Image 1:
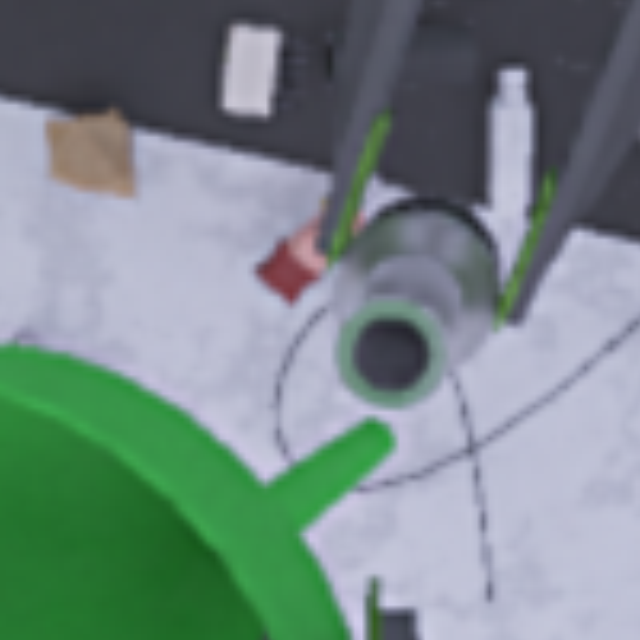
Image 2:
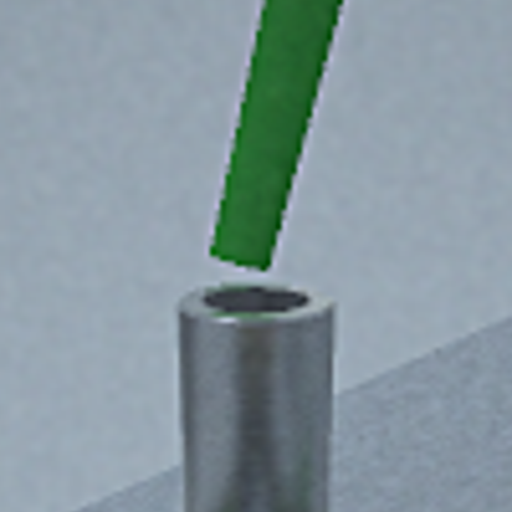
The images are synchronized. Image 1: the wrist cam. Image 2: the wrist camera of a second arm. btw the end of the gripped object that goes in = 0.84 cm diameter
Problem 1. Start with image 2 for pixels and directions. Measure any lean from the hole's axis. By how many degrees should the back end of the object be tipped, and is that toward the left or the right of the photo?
14.4°, toward the left.
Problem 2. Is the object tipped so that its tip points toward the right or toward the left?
Its tip points toward the left.
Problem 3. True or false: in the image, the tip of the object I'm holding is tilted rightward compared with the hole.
False
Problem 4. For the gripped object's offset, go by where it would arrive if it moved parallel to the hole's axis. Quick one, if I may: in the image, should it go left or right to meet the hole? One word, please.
right
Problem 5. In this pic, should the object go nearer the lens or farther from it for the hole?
Nearer
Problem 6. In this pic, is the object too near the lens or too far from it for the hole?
Too far
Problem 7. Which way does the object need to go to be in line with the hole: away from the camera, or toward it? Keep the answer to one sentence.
It needs to go toward the camera.
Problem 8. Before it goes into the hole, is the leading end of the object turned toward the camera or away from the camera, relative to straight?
toward
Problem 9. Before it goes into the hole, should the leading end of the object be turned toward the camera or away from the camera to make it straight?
away
